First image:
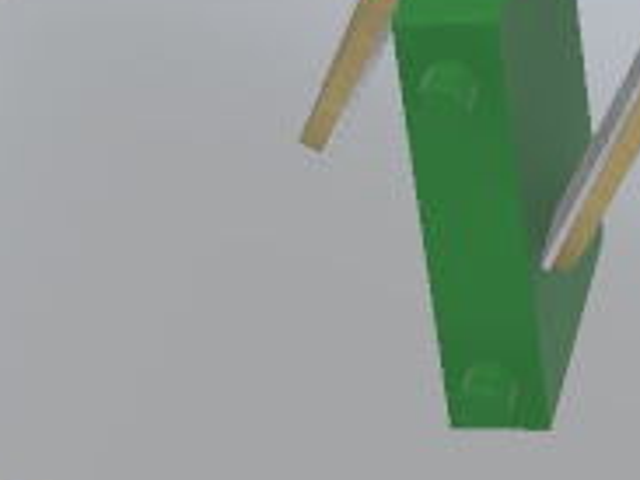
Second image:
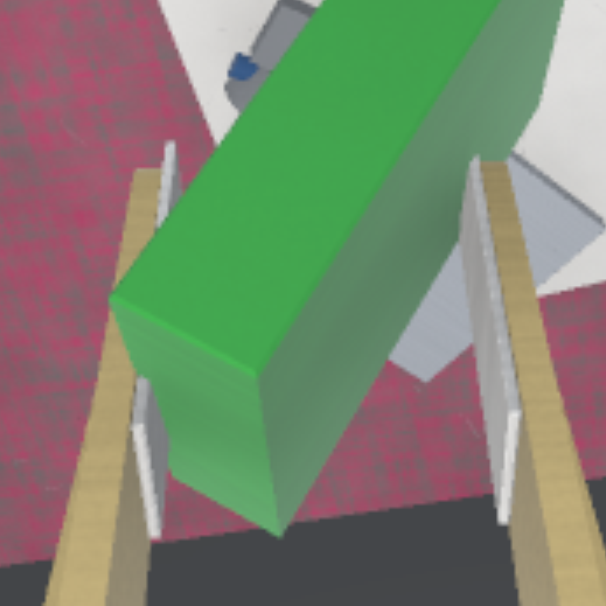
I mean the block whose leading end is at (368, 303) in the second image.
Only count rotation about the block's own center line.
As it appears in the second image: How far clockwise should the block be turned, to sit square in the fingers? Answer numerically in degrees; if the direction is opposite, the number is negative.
-32
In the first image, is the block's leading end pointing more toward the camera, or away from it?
Toward
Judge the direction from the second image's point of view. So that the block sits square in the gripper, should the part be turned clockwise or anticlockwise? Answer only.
Anticlockwise
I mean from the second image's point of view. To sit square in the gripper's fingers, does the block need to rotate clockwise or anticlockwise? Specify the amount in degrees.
Anticlockwise, 32°
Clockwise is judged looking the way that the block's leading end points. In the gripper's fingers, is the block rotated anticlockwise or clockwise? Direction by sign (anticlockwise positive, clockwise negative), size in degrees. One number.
-32
